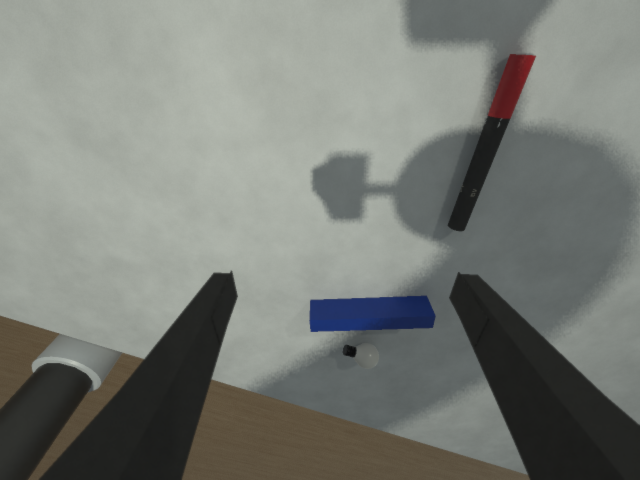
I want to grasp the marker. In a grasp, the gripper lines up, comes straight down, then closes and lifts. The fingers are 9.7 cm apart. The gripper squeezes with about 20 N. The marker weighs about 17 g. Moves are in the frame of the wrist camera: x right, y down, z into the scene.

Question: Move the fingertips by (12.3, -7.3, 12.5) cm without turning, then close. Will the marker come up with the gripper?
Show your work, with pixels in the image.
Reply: Open fingertips: (415, 180) and (524, 180)
Their height above the table: 0.5 cm
Way in: clear.
The fingers overlap it by 1.1 cm from their tips.
Width at the pads: 1.6 cm
Once gripped, the pads press on it head-on.
Weight: about 17 g
Center of mass: (484, 154), 2.4 cm horizontally from the middle of where it's gripped
The pads can hold that.
Answer: Yes

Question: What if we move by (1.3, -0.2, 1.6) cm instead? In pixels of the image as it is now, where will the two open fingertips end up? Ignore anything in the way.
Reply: (270, 274) and (464, 275)

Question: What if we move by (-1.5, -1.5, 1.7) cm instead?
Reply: (216, 248) and (408, 249)
